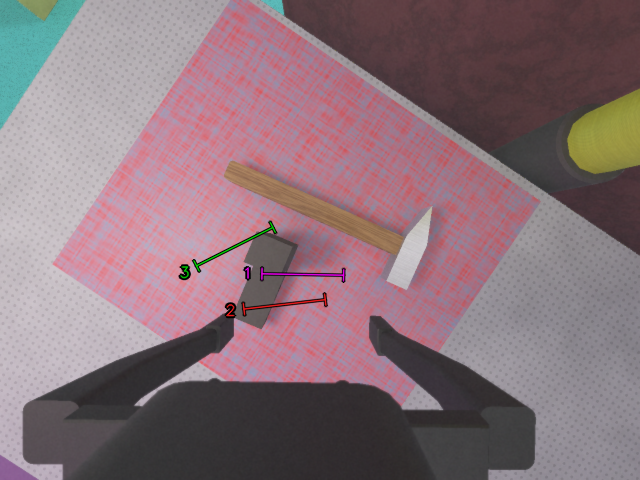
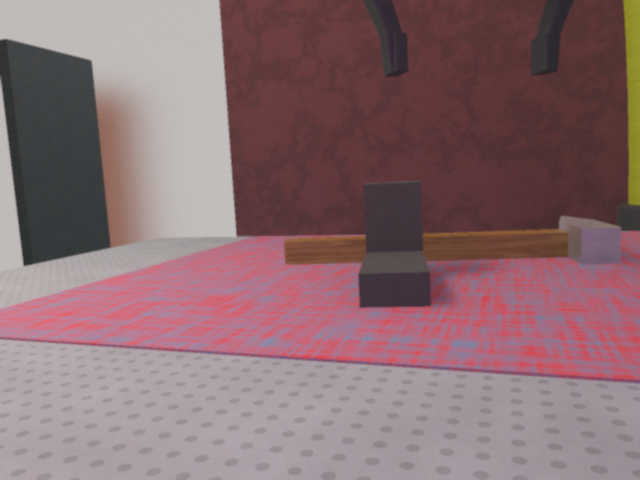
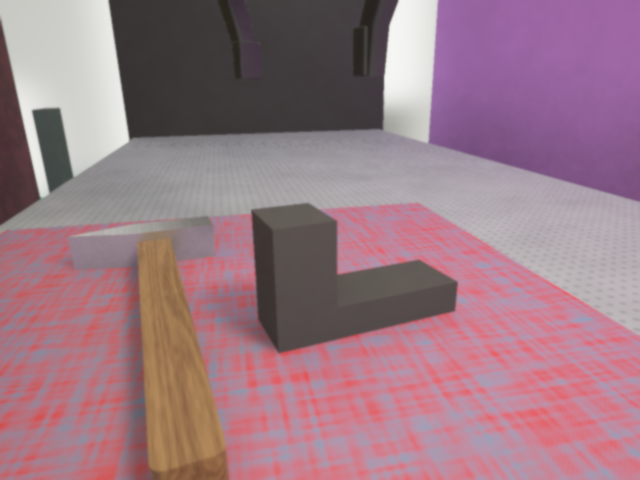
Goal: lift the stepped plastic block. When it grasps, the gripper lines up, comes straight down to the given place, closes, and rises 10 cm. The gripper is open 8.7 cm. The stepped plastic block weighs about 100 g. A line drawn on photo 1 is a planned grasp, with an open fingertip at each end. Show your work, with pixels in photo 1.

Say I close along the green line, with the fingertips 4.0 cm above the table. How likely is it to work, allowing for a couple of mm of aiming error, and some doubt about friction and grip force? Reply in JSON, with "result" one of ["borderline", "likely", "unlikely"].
Open fingertips: (196, 265) and (272, 227)
Way in: clear.
The fingers overlap it by 2.2 cm from their tips.
They meet a corner or a slope.
That's too steep for friction to hold.
Answer: {"result": "unlikely"}
